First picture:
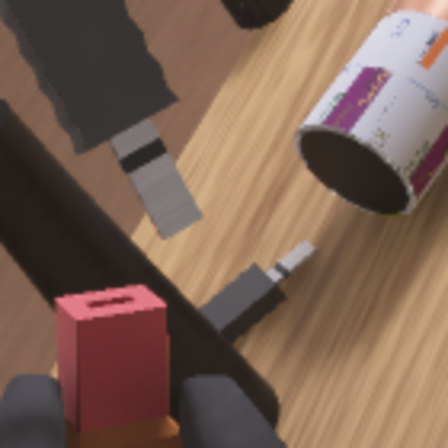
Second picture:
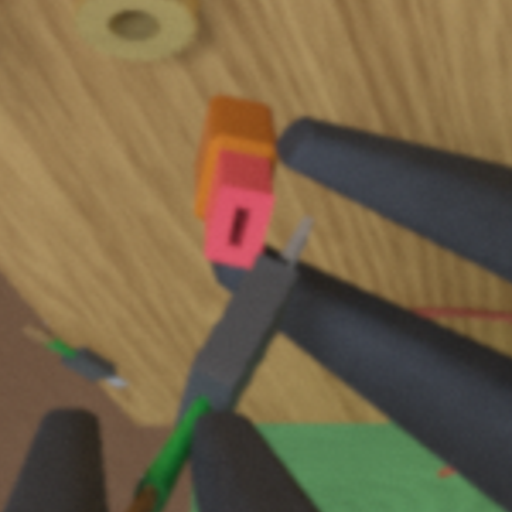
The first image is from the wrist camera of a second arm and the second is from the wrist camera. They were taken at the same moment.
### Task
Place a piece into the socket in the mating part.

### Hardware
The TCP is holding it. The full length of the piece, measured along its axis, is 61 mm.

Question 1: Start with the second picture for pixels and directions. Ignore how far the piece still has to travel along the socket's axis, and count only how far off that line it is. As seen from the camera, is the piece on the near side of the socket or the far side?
near
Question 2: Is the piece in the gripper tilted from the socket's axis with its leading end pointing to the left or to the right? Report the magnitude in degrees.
right, 26°
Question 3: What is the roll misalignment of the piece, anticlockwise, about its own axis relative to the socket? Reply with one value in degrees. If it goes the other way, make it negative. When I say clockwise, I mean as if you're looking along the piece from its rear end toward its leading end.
-3
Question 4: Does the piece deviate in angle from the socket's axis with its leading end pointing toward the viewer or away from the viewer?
toward
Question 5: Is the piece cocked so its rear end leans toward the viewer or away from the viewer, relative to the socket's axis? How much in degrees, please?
away, 15°
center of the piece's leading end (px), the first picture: (182, 229)
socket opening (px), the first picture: (110, 301)
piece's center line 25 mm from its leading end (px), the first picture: (79, 40)
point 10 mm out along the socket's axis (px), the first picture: (109, 223)
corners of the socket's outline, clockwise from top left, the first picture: (83, 302), (130, 295), (137, 301), (90, 308)
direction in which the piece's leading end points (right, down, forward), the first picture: [0.48, 0.88, -0.03]
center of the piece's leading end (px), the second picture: (305, 230)
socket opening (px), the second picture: (238, 227)
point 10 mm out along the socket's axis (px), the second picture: (240, 258)
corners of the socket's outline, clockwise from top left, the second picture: (236, 206), (251, 209), (241, 248), (226, 245)
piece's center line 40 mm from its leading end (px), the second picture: (179, 447)
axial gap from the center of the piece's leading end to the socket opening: 10.6 mm
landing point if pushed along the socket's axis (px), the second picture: (299, 198)
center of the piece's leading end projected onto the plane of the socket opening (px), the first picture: (183, 315)
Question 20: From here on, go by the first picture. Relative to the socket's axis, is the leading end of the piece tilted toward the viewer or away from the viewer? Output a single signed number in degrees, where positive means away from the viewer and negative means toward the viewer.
-10
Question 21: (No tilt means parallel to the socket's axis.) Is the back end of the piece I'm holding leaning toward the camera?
No.
